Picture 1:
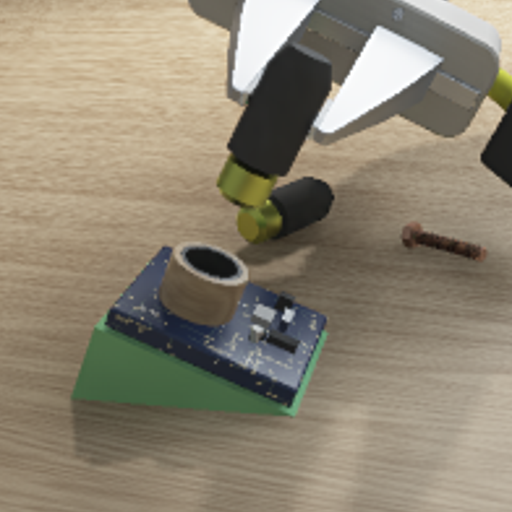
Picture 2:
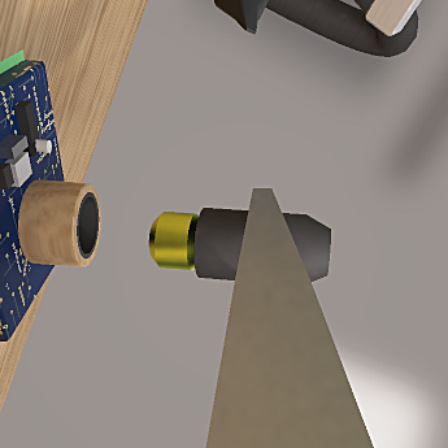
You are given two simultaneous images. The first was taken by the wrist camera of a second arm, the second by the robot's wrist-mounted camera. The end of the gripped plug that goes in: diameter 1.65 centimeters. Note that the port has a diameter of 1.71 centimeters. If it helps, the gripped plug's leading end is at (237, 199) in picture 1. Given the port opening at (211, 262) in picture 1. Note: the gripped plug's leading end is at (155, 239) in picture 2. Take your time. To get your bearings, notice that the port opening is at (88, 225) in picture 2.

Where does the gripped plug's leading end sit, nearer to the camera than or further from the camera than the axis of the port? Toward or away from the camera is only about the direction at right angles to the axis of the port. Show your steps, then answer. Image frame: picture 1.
Picture 1: tip at (237, 199), port at (211, 262)
Picture 2: tip at (155, 239), port at (88, 225)
Let g be the gap along the axis, d the offset away from picture 1's camera, and s the offset to the right in picture 1
s ≈ 0.3 mm
In picture 1 it looks 20.4 mm out along the axis: 0.9 g + 0.44 d = 20.4
In picture 2 it looks 18.6 mm out along the axis: 0.95 g - 0.24 d - 0.2 s = 18.6
Solving: g = 20.7 mm, d = 4.1 mm
=> Further
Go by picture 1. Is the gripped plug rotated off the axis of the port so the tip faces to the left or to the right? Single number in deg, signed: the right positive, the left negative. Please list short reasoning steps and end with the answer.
Tip at (237, 199)
30 mm back along its center line: (280, 112)
If it were straight, that would be at (271, 111)
The difference has a component of 8.8 px to the right
At about 3.44 px/mm, that's 8.8 / 3.44 = 2.6 mm
Its tail end leans asin(2.6 / 30) = 5° that way, so its tip points to the left
=> -5
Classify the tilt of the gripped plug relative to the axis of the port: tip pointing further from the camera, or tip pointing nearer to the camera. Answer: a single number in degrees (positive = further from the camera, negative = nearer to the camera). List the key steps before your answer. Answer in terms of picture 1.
If it were straight, the gripped plug would be seen about 67° from end-on
It's seen about 73° from end-on
Its tail end leans 73 - 67 = 6° further from the camera, so its tip points nearer to the camera
=> -6
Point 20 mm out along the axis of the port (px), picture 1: (233, 206)
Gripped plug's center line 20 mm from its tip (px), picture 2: (223, 244)
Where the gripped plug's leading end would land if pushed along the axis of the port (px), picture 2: (84, 233)
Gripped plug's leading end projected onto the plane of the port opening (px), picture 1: (214, 257)
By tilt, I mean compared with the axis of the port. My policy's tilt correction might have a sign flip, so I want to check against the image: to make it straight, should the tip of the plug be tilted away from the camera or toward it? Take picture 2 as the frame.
The tip should be tilted toward the camera.
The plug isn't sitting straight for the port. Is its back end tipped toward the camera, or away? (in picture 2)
Toward
